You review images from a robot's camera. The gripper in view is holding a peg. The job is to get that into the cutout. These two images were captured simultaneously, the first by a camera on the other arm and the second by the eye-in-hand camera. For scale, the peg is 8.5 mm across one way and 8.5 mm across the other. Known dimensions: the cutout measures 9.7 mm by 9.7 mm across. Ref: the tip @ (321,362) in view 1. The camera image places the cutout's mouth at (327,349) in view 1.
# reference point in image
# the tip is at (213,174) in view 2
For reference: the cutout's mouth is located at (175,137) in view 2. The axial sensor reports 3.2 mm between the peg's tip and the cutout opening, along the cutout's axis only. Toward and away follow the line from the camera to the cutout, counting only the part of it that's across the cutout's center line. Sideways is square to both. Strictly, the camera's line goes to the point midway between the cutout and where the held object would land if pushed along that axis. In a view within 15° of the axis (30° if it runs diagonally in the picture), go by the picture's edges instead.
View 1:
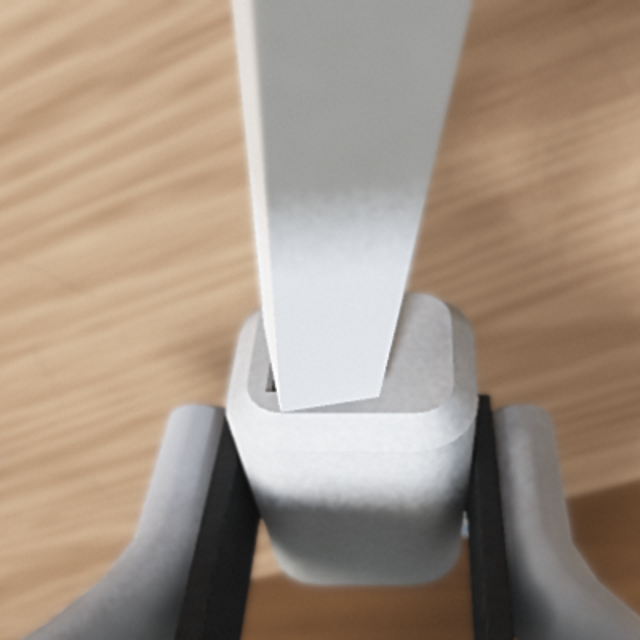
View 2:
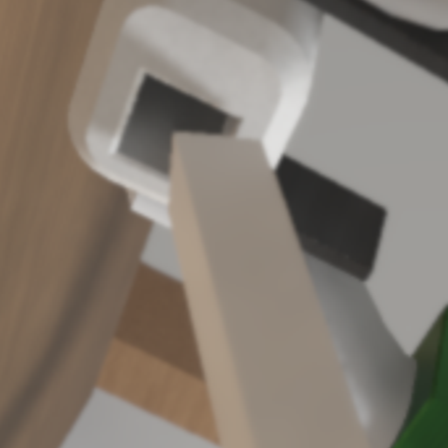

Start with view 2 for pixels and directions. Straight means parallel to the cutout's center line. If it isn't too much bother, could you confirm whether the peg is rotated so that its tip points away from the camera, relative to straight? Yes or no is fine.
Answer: Yes

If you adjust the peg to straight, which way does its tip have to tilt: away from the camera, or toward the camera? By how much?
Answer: Toward the camera, 7 degrees

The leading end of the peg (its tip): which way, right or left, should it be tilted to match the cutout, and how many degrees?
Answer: Right, 16°

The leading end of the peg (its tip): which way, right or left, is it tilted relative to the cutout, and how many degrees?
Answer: Left, 16°

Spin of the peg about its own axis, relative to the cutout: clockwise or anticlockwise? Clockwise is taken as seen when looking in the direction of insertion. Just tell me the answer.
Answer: Anticlockwise

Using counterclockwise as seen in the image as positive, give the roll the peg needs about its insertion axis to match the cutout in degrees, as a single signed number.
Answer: -14
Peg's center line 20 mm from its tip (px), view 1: (328,213)
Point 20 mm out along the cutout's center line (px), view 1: (300,156)
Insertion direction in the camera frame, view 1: [0.00, 0.58, 0.82]
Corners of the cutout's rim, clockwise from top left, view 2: (143,73), (238,119), (204,195), (113,154)
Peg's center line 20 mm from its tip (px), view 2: (247,292)
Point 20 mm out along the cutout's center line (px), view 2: (135,255)
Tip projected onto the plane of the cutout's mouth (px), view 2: (218,156)
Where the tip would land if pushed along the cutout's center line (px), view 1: (324,385)
